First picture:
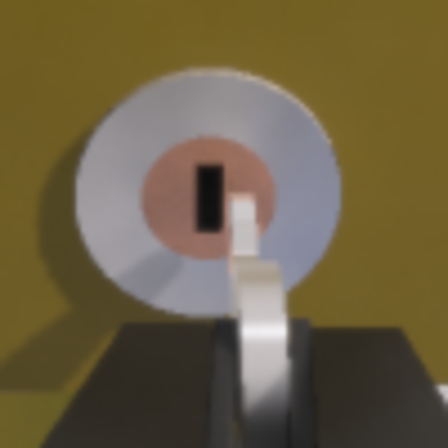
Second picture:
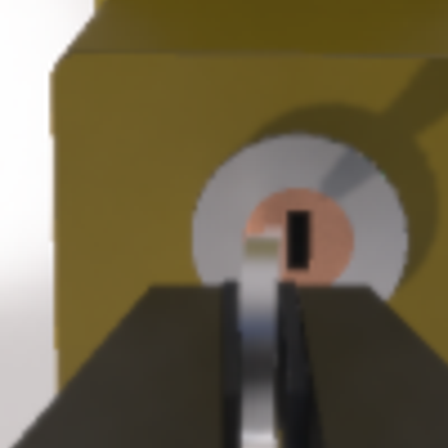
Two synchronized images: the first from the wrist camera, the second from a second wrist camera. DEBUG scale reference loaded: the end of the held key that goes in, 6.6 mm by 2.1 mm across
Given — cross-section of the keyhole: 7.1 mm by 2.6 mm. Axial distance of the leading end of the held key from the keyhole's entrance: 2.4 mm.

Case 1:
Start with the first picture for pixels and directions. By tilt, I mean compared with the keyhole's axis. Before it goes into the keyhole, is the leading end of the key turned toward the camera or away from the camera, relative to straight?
toward
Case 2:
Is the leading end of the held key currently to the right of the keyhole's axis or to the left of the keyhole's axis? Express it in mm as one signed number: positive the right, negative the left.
+3
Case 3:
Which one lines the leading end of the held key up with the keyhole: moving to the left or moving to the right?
Left
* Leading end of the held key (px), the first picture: (239, 209)
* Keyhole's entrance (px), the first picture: (209, 199)
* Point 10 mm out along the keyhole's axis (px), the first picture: (212, 246)
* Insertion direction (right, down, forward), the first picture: [-0.09, -0.38, 0.92]
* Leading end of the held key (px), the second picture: (274, 247)
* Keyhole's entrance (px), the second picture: (298, 240)
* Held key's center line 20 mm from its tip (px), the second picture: (266, 305)
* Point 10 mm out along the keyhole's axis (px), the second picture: (296, 271)
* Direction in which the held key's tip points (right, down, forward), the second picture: [0.07, -0.14, 0.99]
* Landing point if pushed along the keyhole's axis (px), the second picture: (275, 240)
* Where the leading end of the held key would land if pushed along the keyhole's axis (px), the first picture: (237, 199)
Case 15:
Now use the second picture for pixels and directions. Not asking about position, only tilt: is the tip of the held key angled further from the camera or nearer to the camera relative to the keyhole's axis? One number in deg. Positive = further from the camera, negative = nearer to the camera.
+2
